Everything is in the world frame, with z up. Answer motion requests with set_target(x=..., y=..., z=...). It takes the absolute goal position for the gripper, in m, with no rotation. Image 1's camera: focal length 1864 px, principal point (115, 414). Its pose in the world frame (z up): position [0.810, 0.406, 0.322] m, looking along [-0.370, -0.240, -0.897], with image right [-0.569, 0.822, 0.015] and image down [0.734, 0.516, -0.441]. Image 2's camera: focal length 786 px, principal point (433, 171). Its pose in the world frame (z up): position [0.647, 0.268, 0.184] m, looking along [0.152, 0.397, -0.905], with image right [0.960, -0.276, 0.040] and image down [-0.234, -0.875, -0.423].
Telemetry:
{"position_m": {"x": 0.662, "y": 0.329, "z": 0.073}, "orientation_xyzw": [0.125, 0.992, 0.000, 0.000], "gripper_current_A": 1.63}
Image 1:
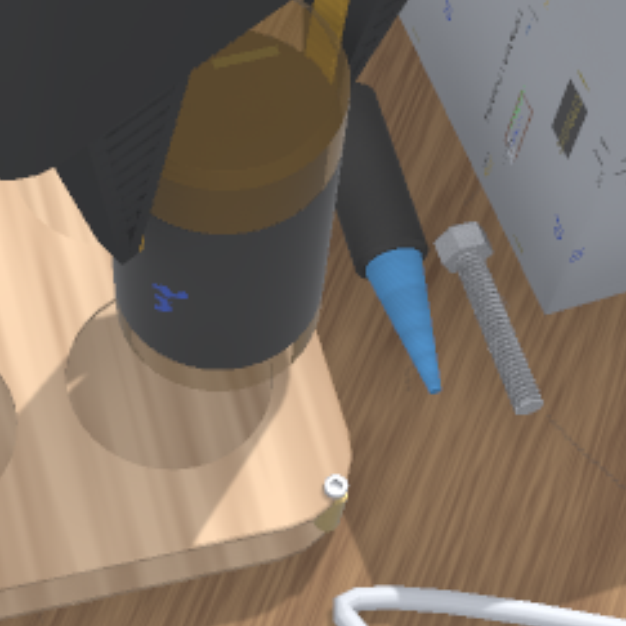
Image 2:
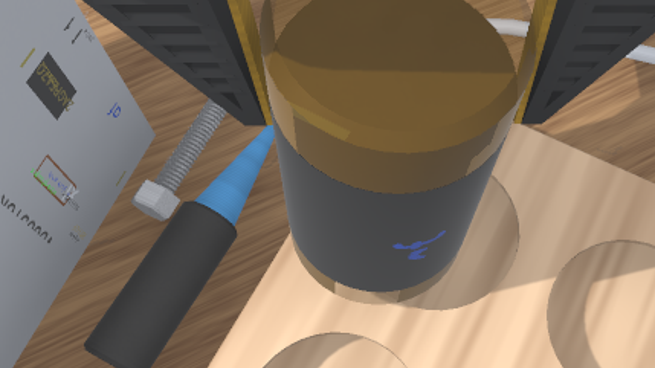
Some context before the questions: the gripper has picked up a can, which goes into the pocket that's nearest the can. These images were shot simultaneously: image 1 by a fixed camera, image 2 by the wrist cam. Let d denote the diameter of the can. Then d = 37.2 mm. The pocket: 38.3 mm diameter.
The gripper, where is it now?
{"x": 0.662, "y": 0.329, "z": 0.073}
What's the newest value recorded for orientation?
[0.125, 0.992, 0.000, 0.000]
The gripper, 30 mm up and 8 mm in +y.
set_target(x=0.662, y=0.337, z=0.103)
